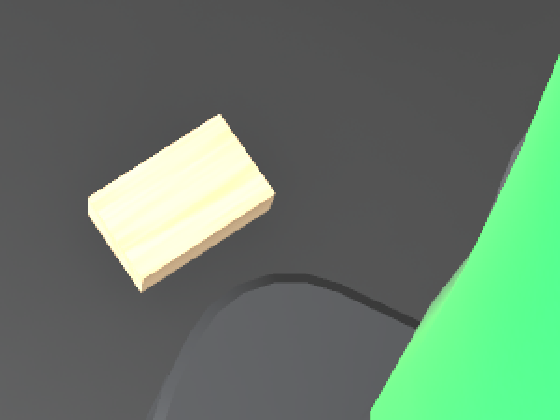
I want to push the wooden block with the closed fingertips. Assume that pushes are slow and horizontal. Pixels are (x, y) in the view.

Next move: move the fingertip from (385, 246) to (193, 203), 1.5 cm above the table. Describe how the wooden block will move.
It slides, and turns counterclockwise by about 30° (seen from above).
